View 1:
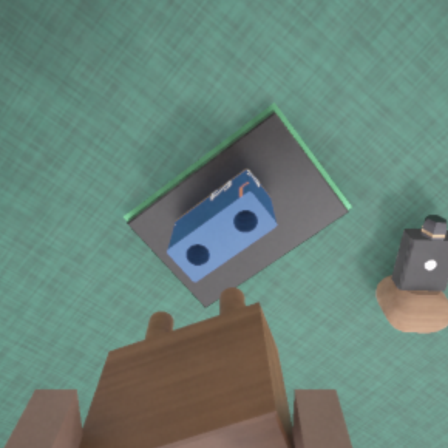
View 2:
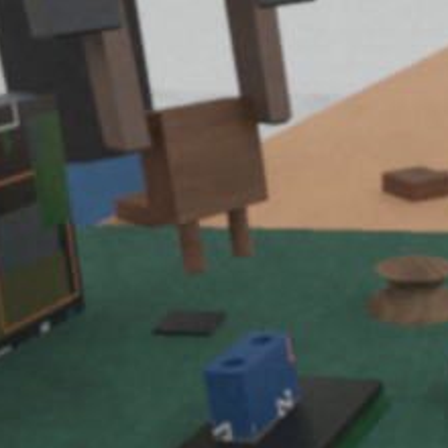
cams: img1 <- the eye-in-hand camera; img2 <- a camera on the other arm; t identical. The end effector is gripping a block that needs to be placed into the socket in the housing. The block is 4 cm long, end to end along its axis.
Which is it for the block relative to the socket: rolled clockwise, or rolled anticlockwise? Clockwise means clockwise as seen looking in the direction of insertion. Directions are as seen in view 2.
clockwise
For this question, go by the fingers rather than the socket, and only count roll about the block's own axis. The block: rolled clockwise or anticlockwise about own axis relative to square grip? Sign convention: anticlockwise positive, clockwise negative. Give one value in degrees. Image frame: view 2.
20
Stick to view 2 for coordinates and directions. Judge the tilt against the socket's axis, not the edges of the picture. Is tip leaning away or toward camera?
toward
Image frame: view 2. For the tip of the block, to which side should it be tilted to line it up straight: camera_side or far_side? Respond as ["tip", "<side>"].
["tip", "far_side"]
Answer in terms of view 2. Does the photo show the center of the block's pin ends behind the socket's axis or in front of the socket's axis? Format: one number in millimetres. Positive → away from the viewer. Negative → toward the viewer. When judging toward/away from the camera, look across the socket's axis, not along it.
-5.3
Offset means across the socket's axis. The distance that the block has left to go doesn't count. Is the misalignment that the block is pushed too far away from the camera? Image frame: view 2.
No
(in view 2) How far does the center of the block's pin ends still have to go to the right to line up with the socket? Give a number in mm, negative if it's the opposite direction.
3.3
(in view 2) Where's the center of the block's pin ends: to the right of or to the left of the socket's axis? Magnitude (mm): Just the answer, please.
left, 3.3 mm
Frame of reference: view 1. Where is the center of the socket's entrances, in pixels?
[221, 238]
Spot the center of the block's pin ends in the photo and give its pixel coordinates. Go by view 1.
[196, 308]
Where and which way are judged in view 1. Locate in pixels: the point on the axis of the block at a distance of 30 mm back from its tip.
[188, 419]
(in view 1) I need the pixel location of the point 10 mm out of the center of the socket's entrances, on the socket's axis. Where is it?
[220, 256]
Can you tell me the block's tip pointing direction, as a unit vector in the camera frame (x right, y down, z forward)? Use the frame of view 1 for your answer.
[-0.03, -0.31, 0.95]
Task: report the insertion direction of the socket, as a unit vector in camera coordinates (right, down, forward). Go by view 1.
[0.00, -0.33, 0.94]
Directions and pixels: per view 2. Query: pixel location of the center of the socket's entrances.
[248, 351]
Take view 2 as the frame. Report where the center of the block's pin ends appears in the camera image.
[220, 263]
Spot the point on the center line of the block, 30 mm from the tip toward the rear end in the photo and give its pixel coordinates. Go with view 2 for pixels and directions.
[201, 144]
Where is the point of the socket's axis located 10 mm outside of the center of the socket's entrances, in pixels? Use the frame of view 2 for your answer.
[242, 315]
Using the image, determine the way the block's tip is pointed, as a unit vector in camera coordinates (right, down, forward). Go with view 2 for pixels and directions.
[0.11, 0.94, 0.32]
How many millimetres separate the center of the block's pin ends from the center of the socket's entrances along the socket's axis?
26.3 mm
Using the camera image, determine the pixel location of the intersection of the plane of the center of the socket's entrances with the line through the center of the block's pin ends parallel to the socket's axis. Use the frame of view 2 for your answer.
[236, 359]
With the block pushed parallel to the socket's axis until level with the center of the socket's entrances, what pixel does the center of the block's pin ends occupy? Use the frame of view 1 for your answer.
[203, 251]
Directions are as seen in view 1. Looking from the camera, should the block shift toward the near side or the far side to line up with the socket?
Near side
